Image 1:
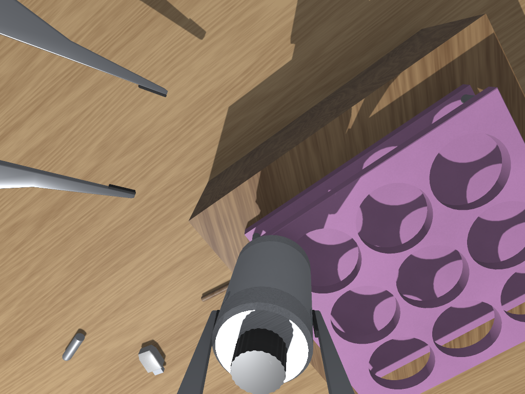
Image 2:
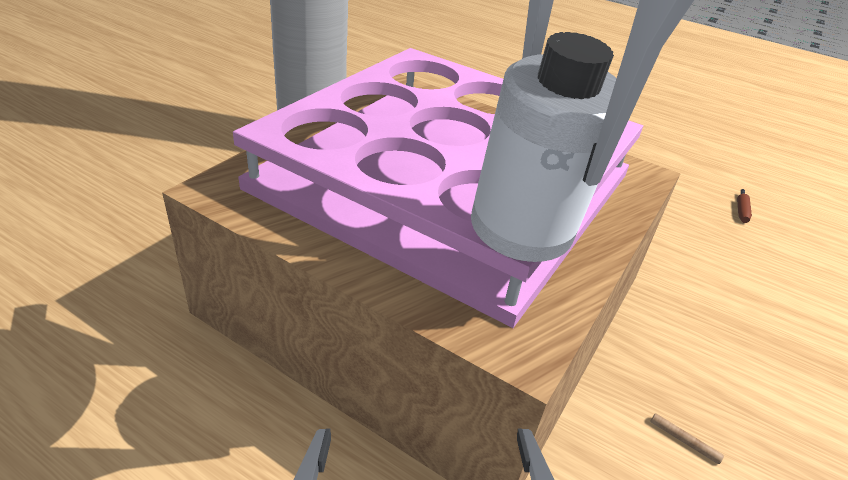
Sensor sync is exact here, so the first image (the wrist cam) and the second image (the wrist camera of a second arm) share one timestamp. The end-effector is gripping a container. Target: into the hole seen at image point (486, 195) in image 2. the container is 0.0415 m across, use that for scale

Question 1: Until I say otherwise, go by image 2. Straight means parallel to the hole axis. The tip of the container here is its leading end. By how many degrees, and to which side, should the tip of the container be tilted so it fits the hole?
3.1° to the right

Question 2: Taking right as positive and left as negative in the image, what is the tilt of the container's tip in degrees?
-3.1°

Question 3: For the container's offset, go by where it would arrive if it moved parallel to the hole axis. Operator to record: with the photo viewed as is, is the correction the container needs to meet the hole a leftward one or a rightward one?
Leftward

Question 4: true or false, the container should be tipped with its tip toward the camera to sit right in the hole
true

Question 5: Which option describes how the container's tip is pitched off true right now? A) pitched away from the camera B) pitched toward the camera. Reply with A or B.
A

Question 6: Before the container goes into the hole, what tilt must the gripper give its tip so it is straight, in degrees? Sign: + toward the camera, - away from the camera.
+4.7°

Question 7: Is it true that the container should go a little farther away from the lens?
Yes

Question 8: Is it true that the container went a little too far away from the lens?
No

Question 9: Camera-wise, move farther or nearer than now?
Farther
